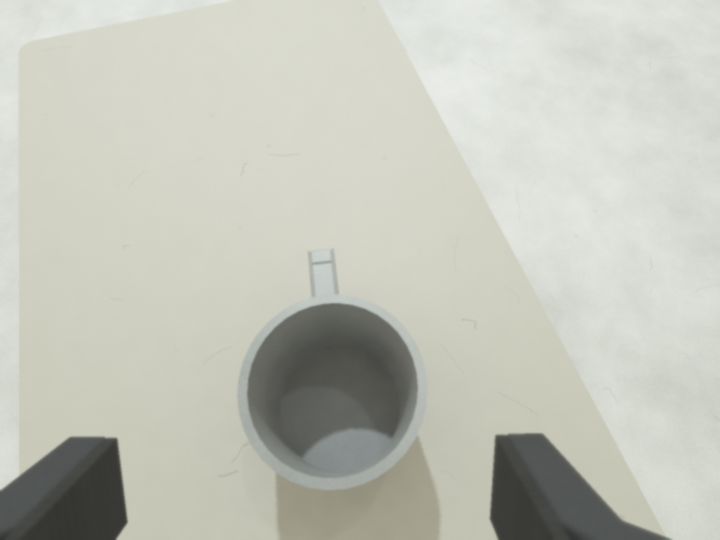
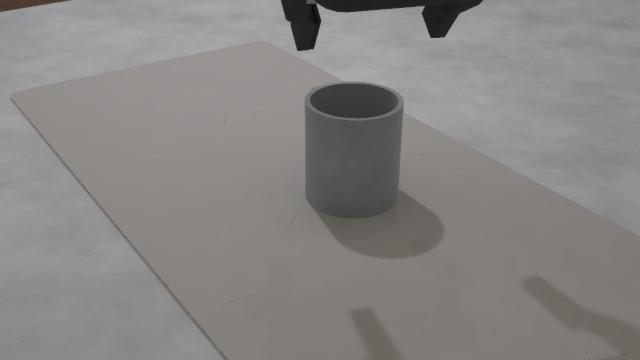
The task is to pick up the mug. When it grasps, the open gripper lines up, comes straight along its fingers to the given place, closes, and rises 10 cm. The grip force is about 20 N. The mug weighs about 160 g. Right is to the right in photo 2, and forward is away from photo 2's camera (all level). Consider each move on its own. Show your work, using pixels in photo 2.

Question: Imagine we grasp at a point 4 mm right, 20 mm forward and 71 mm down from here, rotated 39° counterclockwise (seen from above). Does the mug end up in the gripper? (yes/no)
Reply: Open fingertips: [339, 141] and [397, 104]
Their height above the table: 62 mm
Way in: clear.
The fingers overlap it by 23 mm from their tips.
Width at the pads: 66 mm
Once gripped, the pads press on it about 10° from head-on.
Weight: about 160 g
Center of mass: [348, 151]
The pads can hold that.
Answer: yes

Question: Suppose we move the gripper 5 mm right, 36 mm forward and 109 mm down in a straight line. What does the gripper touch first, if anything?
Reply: Path of the gripper's tip: [369, 31] to [368, 159]
Height above the table: 133 mm to 25 mm
After 61 mm, a finger hits the mug at [314, 111].
Answer: The mug
